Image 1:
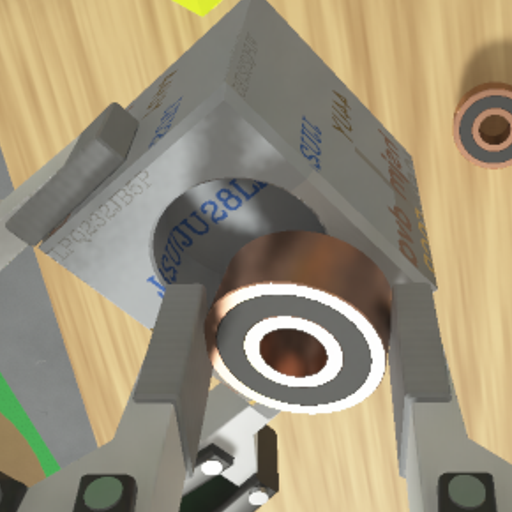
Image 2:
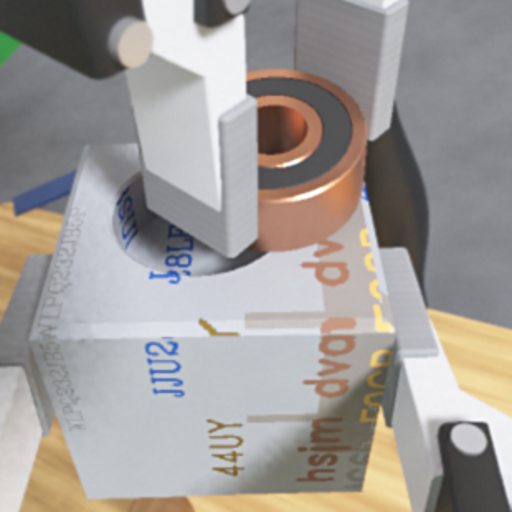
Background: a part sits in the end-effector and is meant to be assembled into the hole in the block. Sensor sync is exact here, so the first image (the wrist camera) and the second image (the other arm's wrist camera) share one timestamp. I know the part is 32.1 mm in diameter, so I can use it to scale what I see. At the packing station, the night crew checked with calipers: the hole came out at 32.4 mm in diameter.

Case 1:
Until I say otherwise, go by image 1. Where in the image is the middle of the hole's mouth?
(241,256)

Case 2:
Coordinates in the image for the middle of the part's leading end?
(307,299)

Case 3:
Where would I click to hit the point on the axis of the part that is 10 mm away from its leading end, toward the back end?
(297,338)

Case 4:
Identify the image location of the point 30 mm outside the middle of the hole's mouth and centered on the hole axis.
(220,377)

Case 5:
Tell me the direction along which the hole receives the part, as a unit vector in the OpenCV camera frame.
[-0.01, -0.55, 0.84]

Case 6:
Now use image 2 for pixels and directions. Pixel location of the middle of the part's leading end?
(275,181)

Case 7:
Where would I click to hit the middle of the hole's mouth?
(201,208)

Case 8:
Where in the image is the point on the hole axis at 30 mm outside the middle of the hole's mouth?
(189,64)

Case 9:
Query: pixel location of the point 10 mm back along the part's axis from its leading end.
(273,144)

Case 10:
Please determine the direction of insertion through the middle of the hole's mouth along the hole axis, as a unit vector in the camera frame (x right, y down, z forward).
[0.00, 0.75, 0.66]

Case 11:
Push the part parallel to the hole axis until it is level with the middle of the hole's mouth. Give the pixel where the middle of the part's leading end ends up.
(275,193)

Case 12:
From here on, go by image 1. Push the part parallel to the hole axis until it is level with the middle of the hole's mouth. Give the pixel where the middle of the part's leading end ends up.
(308,289)

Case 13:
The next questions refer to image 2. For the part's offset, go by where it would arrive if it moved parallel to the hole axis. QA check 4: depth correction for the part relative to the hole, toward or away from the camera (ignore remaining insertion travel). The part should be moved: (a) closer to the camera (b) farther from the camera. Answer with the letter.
a

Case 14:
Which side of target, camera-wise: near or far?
Far.

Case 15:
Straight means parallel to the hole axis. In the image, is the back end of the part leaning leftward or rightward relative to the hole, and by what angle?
Leftward, 4°

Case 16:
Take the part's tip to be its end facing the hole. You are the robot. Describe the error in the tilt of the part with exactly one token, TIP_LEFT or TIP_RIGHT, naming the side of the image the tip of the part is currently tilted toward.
TIP_RIGHT

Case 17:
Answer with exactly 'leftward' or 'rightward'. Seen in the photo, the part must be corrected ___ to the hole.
leftward

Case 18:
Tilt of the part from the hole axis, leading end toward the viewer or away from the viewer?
Away

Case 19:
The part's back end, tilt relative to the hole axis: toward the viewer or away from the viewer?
Toward

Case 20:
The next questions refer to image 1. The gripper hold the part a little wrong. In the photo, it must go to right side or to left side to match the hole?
Left side
